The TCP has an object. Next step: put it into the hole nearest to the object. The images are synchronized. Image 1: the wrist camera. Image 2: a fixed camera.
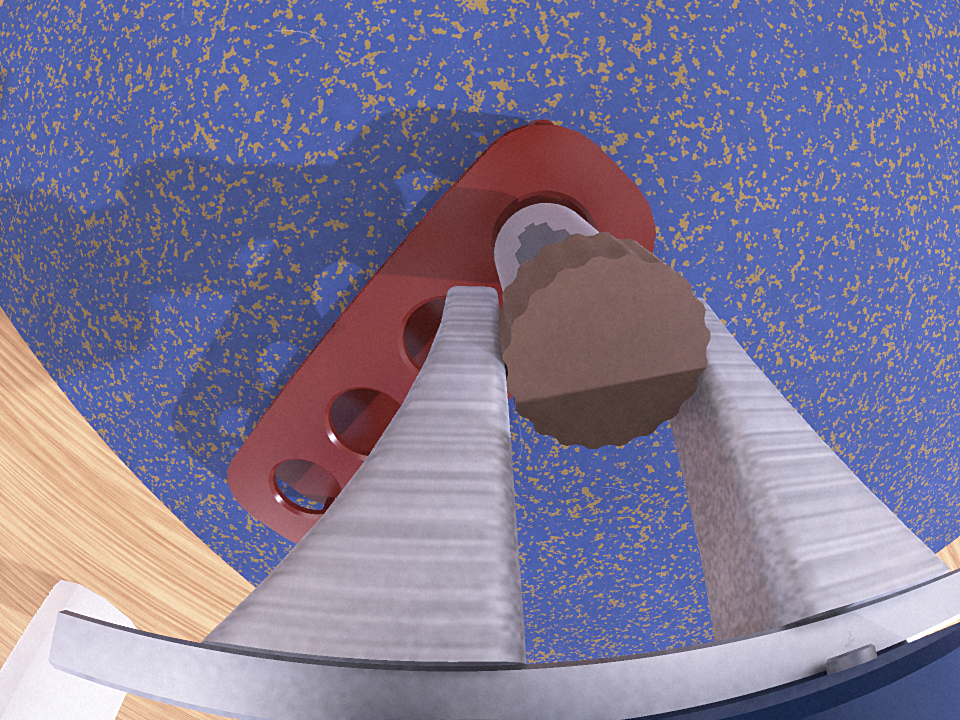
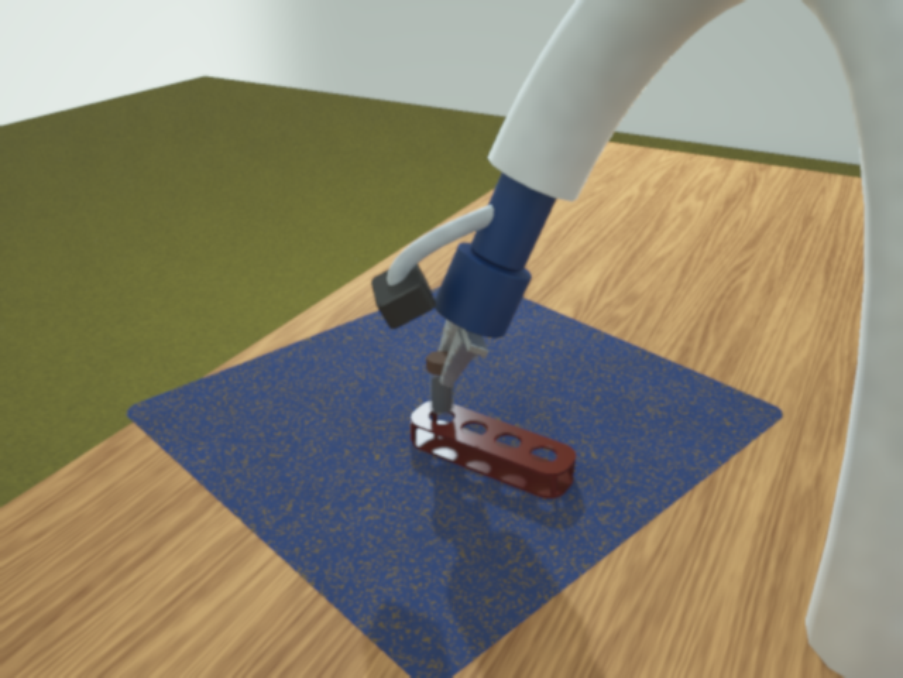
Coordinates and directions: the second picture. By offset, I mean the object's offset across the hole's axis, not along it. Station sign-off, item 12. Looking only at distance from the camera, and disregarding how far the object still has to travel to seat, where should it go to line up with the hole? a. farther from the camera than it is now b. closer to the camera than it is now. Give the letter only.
a
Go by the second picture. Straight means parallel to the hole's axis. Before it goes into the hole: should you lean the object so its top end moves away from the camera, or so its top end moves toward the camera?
toward
